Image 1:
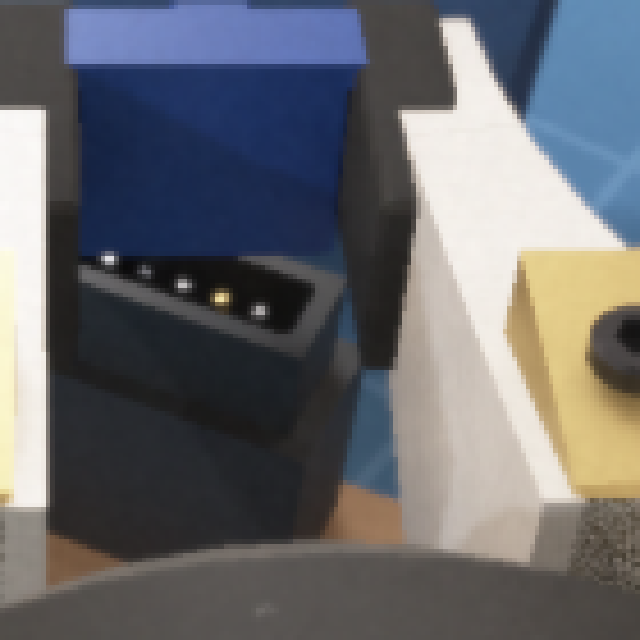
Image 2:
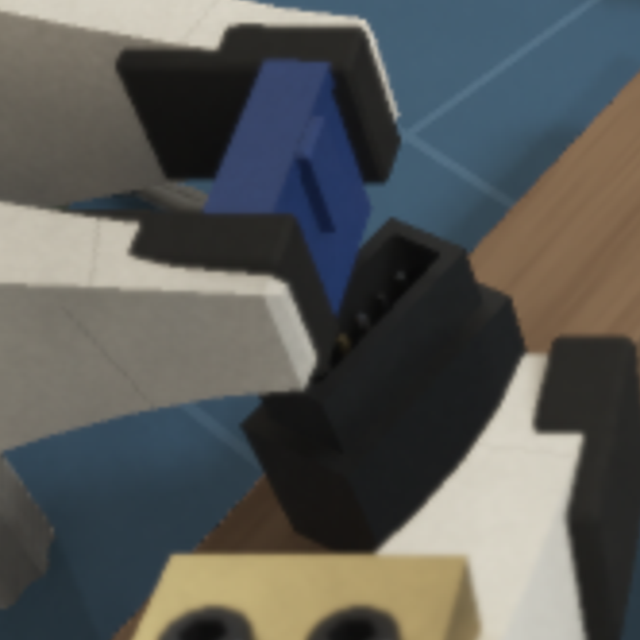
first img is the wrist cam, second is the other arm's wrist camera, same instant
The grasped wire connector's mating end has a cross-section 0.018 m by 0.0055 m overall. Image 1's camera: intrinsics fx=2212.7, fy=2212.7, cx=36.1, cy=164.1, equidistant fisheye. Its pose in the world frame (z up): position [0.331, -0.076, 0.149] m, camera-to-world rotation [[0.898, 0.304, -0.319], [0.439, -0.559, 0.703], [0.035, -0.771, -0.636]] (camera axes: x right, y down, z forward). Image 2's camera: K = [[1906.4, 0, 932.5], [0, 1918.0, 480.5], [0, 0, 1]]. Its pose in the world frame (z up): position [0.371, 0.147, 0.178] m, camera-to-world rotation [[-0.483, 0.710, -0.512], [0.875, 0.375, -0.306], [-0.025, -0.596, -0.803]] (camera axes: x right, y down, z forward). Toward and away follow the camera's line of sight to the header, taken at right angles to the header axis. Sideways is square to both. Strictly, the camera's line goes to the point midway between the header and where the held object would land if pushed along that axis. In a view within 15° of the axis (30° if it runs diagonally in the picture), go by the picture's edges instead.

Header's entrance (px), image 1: [184, 269]
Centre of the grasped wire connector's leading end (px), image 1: [202, 231]
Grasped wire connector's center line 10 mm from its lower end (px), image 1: [209, 120]
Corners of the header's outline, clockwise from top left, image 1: [86, 205], [319, 285], [289, 337], [50, 253]
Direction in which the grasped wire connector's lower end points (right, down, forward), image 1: [0.00, 0.77, 0.64]
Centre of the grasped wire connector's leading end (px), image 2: [322, 274]
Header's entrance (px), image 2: [357, 306]
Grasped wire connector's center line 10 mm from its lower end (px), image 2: [291, 194]
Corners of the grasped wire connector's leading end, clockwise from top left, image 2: [317, 206], [373, 207], [327, 346], [268, 345]
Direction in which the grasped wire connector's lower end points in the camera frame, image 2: [0.03, 0.62, 0.78]
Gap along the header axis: 5.2 mm
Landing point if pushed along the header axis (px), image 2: [337, 311]
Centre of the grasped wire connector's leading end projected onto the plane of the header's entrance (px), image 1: [196, 286]
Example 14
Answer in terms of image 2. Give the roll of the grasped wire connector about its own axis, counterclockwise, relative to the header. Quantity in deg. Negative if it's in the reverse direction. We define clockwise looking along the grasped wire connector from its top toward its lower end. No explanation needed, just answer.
26
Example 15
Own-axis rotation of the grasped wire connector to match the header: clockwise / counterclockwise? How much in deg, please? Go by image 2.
26° clockwise
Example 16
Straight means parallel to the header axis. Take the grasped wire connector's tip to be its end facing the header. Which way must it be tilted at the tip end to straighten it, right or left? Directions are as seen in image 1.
left
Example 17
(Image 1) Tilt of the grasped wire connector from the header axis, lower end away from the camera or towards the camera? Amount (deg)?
0°
